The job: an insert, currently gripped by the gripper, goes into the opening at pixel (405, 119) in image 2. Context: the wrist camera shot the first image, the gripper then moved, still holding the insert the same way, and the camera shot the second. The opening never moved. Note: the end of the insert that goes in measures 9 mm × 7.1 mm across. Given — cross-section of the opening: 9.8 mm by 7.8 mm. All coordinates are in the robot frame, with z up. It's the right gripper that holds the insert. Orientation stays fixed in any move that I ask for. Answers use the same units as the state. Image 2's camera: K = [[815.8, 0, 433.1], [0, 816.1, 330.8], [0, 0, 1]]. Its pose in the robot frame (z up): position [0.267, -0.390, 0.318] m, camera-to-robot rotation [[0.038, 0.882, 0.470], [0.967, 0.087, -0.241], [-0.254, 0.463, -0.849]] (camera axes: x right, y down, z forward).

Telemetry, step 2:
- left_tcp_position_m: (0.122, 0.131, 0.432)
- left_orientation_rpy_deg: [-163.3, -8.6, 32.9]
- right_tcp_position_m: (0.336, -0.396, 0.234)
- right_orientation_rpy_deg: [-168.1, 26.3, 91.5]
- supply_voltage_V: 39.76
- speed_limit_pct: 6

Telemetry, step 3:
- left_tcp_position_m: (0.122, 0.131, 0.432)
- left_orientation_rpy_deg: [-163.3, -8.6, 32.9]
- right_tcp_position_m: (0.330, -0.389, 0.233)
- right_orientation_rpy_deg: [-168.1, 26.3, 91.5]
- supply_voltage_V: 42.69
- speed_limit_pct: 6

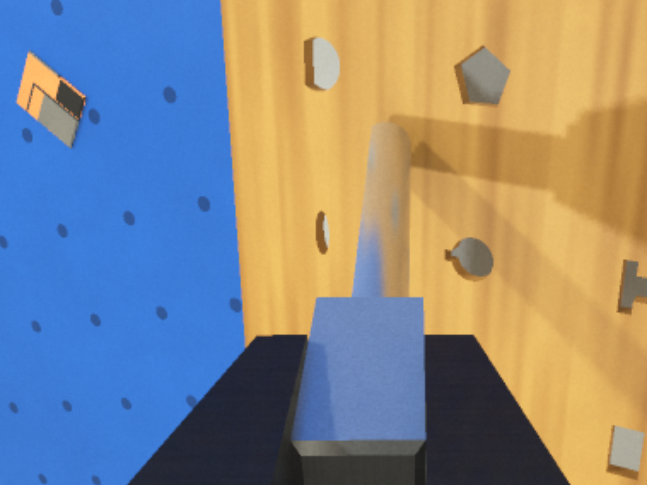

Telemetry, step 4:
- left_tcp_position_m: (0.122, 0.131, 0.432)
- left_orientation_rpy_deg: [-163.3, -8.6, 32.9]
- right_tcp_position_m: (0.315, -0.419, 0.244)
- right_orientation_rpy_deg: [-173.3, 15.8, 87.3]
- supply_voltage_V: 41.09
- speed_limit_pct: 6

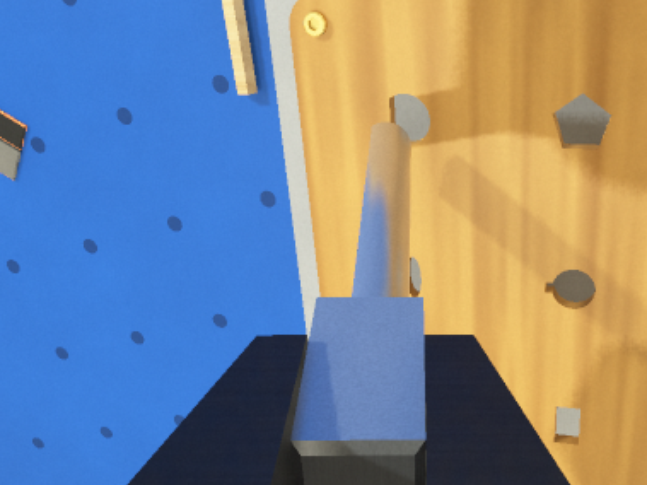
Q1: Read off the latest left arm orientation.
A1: [-163.3, -8.6, 32.9]
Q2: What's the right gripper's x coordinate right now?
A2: 0.315
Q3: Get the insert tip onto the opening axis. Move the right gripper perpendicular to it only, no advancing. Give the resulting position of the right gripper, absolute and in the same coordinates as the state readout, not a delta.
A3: (0.312, -0.418, 0.244)
